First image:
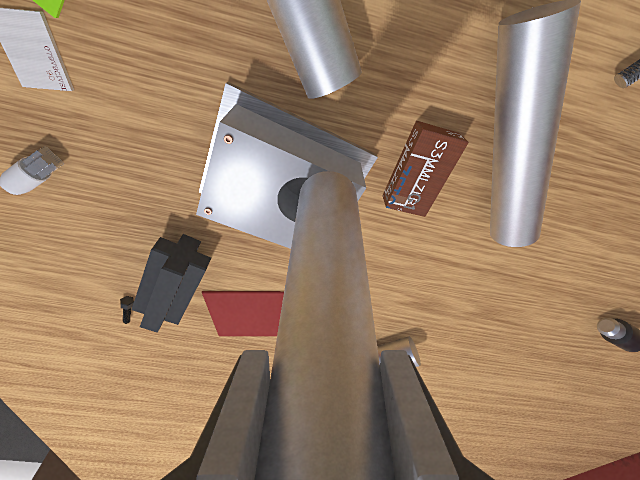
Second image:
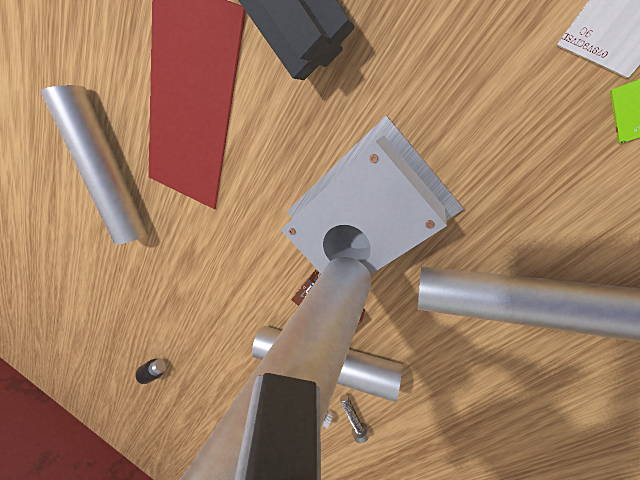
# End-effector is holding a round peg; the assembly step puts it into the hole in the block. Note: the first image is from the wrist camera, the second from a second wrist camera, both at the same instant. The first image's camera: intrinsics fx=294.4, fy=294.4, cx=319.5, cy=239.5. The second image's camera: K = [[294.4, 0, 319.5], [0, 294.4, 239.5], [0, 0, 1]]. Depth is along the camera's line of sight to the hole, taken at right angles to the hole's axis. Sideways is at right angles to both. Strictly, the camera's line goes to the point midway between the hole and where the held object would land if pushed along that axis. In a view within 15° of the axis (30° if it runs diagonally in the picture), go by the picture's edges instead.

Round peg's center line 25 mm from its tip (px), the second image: [333, 305]

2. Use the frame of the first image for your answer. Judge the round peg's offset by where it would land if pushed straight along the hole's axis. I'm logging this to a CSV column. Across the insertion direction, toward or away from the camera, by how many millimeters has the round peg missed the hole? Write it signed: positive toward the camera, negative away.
8.7

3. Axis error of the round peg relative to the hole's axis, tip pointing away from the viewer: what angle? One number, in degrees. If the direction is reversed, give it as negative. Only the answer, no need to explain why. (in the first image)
-1
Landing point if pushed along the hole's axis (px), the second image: [351, 270]
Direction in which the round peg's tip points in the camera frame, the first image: [0.03, -0.63, 0.77]
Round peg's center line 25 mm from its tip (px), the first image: [327, 229]
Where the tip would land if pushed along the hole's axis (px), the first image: [327, 187]
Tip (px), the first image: [328, 197]
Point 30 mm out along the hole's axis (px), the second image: [330, 274]
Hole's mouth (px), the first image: [304, 201]
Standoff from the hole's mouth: 0.0094 m
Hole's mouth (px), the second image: [346, 247]

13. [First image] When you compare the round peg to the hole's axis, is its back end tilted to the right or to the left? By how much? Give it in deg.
1° left

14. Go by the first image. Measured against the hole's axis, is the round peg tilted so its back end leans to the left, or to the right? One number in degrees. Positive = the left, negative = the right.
+1
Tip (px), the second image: [347, 279]

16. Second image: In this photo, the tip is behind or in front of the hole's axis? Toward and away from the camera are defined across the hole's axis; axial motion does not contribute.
Behind

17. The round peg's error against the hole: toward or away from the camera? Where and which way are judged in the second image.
Away
